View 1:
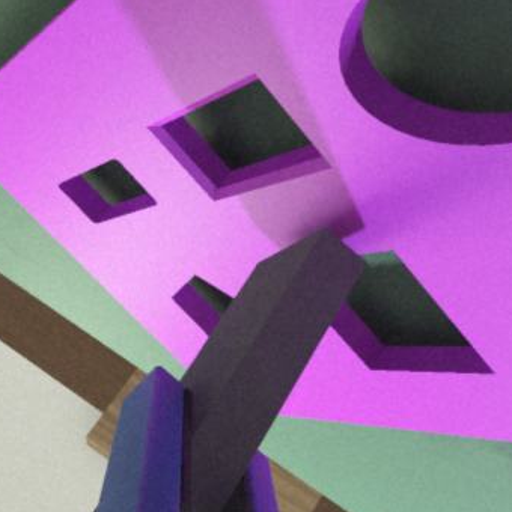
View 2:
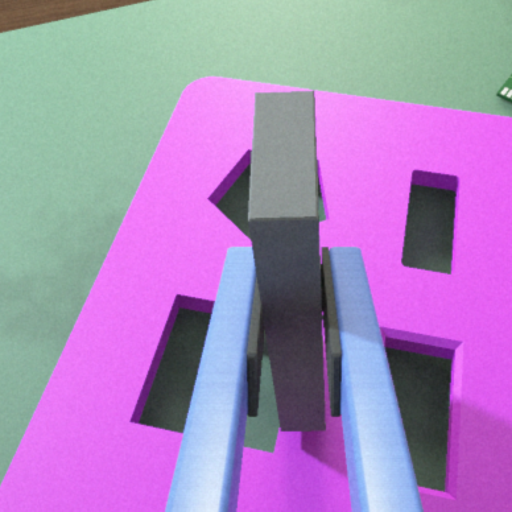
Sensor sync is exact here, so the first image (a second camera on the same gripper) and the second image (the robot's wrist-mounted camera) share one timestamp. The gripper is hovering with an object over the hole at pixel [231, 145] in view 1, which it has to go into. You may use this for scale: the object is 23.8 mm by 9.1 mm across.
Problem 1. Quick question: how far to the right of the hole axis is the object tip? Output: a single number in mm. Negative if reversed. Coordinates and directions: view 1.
22.3

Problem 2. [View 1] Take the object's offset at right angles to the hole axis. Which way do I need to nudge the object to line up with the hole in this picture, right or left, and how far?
Left, 22.3 mm

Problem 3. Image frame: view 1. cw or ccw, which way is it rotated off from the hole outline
ccw

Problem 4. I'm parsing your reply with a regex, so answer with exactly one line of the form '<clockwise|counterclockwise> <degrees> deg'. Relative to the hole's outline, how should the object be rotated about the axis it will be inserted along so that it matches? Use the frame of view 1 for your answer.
clockwise 11.8 deg

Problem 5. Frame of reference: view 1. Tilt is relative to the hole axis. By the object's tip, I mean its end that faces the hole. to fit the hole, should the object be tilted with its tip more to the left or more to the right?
right

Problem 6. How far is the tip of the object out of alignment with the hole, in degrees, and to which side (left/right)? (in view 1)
2.3 degrees, left

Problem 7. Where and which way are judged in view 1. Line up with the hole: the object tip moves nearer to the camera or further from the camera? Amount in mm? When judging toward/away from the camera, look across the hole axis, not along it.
nearer, 9.8 mm

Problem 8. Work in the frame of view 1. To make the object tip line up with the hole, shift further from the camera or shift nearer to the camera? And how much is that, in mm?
nearer, 9.8 mm
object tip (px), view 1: (309, 261)
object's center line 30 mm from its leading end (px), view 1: (221, 402)
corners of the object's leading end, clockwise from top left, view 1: (258, 261), (325, 225), (367, 261), (294, 292)
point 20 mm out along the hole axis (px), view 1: (162, 230)
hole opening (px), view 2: (415, 405)
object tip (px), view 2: (302, 374)
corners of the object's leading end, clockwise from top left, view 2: (282, 323), (322, 322), (325, 431), (280, 432)
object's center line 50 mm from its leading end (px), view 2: (291, 242)
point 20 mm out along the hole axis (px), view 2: (427, 362)
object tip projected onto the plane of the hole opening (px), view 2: (302, 381)
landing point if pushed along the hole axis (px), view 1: (318, 247)
